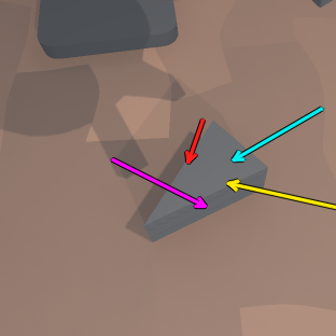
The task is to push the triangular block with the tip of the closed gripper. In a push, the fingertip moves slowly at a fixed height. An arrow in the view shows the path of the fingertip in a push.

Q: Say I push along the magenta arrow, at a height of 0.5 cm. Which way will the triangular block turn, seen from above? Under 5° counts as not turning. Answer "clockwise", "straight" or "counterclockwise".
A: counterclockwise
